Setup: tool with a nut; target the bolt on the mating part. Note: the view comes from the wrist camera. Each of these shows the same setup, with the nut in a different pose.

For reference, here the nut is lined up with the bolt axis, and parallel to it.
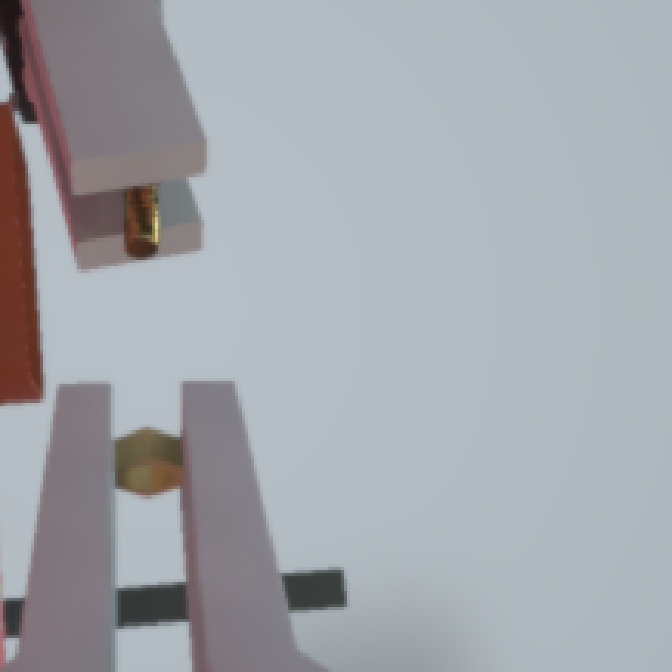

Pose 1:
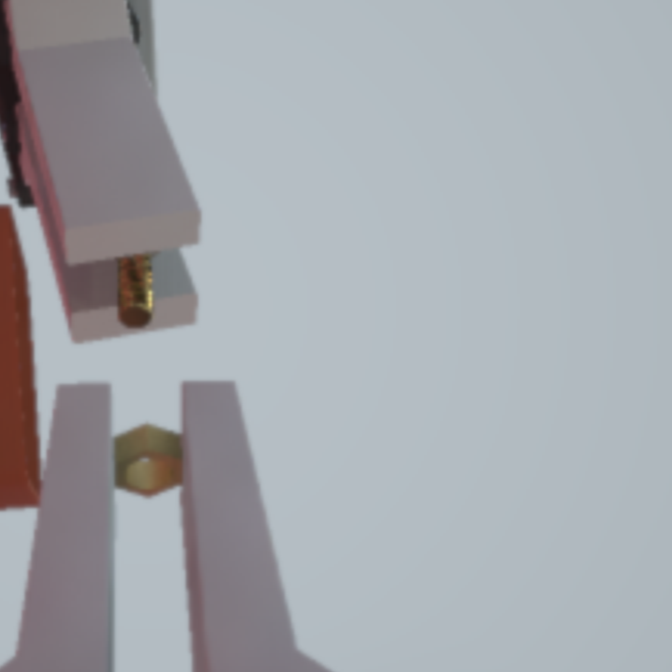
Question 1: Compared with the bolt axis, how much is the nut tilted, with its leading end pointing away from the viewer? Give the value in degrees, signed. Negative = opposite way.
0

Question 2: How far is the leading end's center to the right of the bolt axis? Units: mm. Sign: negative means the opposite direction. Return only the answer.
1.2

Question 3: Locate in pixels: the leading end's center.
(146, 446)

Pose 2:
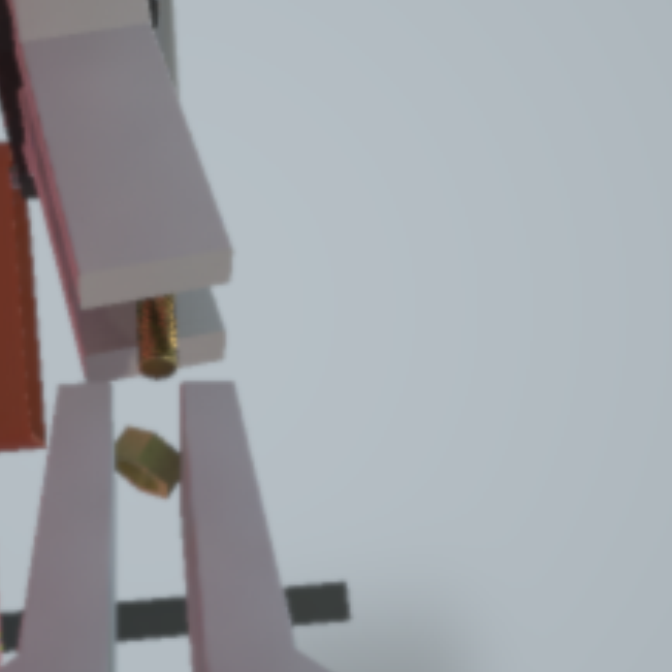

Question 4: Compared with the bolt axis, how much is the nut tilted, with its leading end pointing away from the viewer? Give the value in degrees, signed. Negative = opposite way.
-9

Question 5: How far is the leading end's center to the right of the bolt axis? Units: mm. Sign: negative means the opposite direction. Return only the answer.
-0.6

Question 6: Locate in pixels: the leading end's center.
(156, 447)

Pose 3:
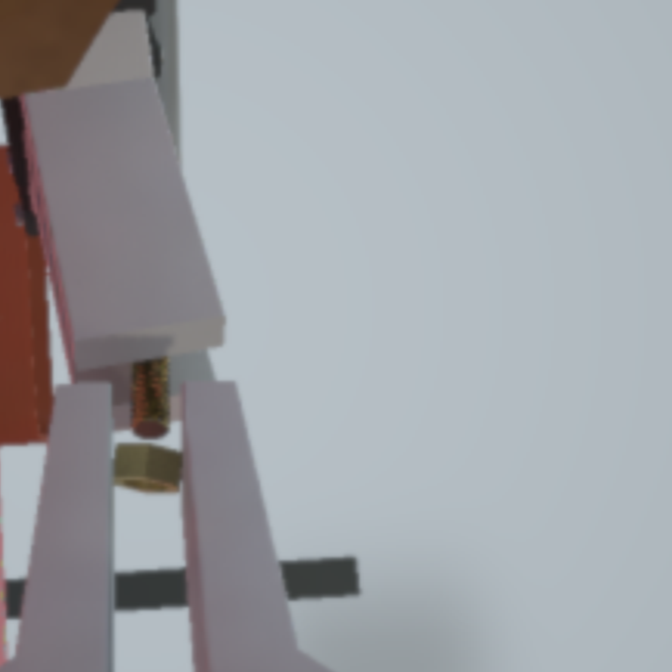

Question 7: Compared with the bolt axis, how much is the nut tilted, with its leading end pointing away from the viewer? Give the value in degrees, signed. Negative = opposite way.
-18

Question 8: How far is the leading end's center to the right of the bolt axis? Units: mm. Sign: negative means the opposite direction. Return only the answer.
0.0

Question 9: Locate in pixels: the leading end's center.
(150, 451)

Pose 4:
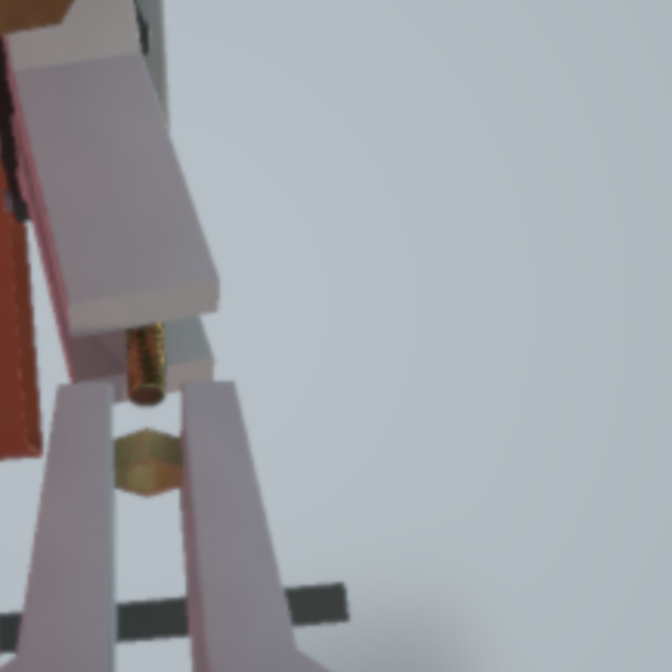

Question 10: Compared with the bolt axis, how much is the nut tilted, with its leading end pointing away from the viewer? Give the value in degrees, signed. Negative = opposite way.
0

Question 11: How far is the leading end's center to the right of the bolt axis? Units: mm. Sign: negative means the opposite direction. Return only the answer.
-0.1

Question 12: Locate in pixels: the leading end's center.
(147, 447)

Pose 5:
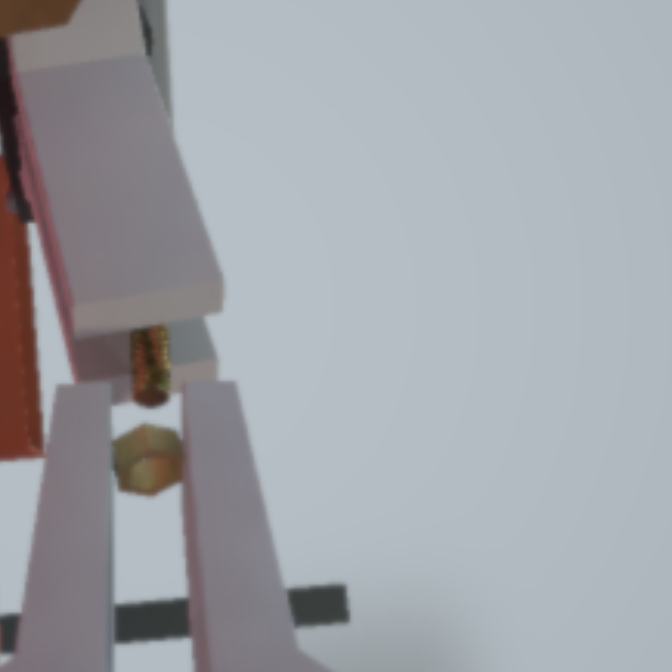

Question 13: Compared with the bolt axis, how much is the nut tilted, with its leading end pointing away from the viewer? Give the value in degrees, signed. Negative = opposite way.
6

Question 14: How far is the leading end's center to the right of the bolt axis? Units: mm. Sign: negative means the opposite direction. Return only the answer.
-1.2

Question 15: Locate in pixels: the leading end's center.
(144, 446)

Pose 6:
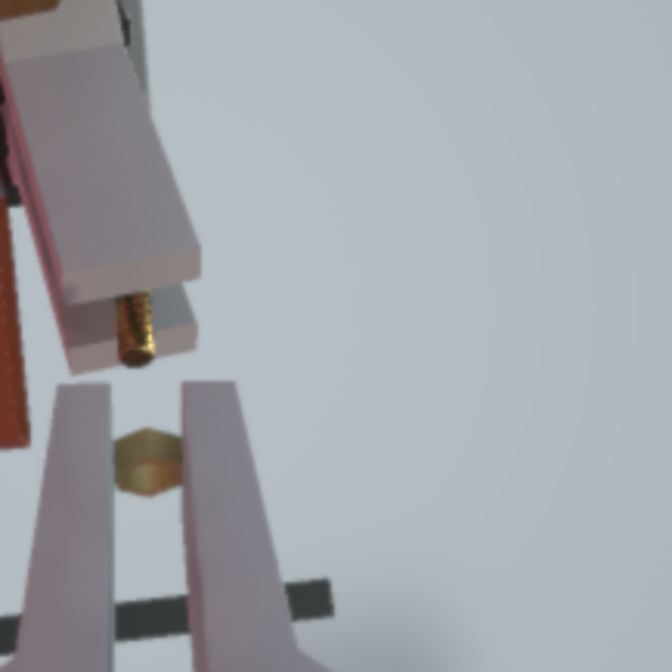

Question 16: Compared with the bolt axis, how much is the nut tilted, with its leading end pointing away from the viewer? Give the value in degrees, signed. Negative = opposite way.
0

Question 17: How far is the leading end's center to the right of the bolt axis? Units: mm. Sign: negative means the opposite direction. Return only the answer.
0.8

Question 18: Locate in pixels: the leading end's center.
(146, 447)

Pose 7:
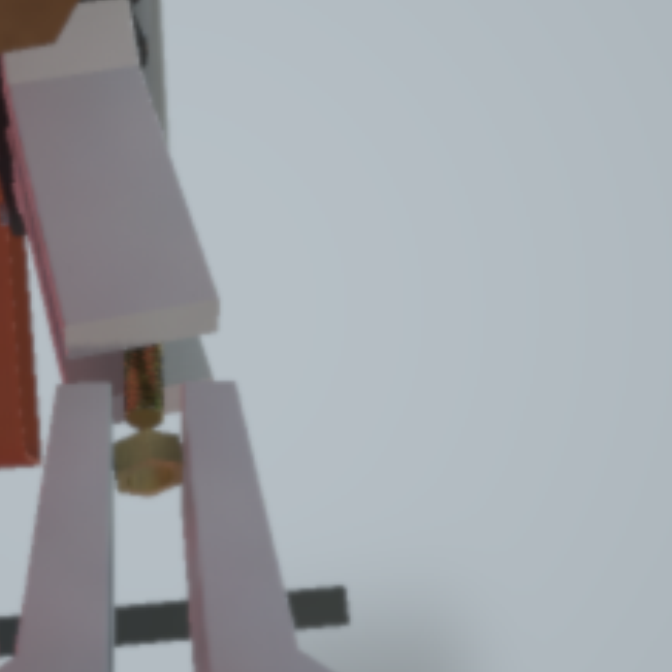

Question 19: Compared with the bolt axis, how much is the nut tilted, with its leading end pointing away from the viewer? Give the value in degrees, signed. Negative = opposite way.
-2

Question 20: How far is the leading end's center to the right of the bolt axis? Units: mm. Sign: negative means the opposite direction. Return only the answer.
-0.1

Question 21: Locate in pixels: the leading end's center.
(144, 447)
